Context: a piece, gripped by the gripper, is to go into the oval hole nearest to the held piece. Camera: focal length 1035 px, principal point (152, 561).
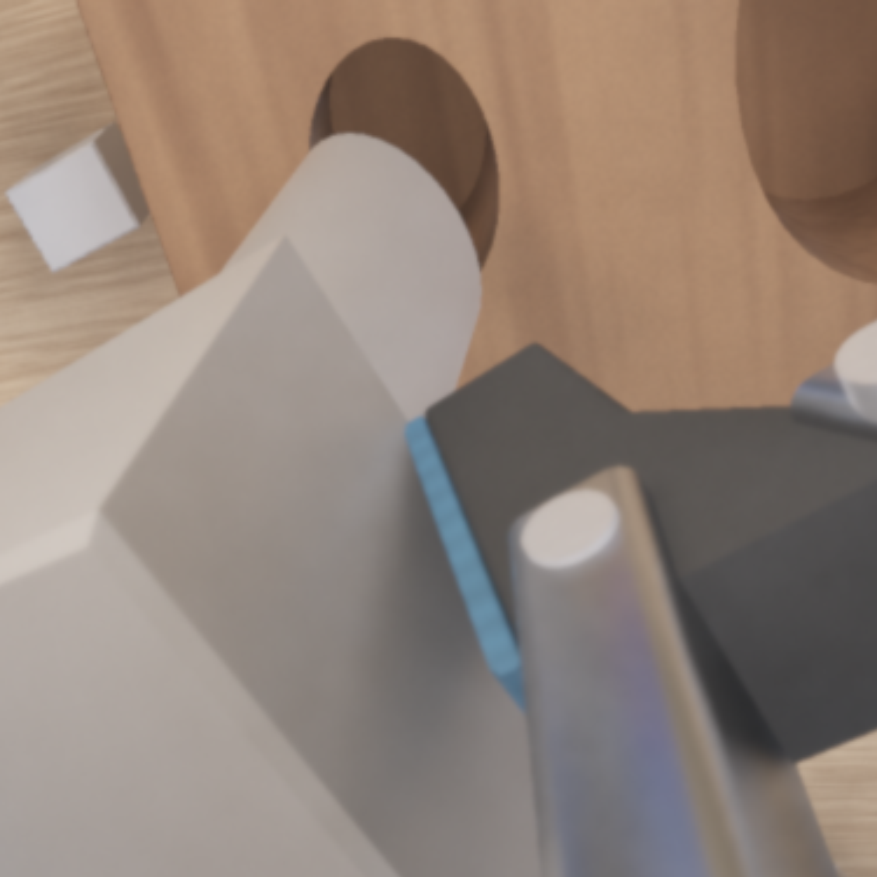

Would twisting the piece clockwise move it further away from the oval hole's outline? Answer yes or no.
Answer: No
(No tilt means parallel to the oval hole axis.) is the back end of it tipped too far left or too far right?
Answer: left
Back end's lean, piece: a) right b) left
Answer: b
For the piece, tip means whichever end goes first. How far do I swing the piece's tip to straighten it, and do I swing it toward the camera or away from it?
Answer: 6°, away from the camera
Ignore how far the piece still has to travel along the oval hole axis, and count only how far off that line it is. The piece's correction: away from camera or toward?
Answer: Toward the camera.
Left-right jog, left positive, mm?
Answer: -1.1 mm
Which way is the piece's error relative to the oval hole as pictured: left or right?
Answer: Left
